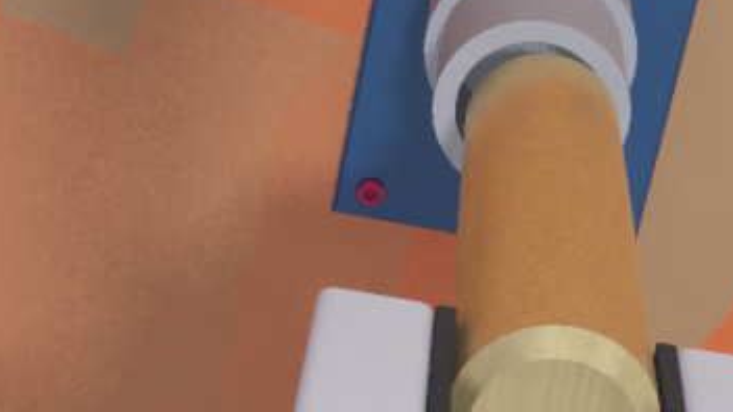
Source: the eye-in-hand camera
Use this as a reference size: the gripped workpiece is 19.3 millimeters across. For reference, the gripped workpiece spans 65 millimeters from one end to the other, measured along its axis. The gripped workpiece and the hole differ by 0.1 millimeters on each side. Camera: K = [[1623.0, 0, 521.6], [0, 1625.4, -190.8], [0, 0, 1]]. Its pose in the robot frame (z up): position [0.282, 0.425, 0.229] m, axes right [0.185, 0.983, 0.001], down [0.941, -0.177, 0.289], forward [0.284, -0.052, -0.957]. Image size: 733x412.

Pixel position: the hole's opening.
[531, 111]
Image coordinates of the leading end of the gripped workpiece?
[541, 118]
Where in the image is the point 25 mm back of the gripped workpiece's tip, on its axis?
[545, 213]
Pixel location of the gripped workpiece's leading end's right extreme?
[601, 117]
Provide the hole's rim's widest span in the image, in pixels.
153
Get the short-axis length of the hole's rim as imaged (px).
138
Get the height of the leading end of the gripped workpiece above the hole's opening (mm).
1
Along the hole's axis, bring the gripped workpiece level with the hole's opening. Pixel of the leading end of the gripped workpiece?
[541, 116]
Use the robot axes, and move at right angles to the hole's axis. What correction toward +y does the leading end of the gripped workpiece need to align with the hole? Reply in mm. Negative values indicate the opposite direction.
-1
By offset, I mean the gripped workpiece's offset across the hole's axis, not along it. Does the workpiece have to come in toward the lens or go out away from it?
in
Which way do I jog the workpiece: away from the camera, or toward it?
toward
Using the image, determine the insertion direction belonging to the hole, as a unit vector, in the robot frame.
[0.00, 0.00, -1.00]
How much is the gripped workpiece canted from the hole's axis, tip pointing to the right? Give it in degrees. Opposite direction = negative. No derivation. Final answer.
0
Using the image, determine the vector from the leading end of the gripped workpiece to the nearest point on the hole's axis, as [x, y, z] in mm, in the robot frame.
[-0.9, -1.1, 0.0]
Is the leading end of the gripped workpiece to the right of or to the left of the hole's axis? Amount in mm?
1 mm right
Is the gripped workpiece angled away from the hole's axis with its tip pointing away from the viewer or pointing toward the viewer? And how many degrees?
3° away
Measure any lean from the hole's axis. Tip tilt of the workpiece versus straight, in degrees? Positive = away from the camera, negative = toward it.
+3°
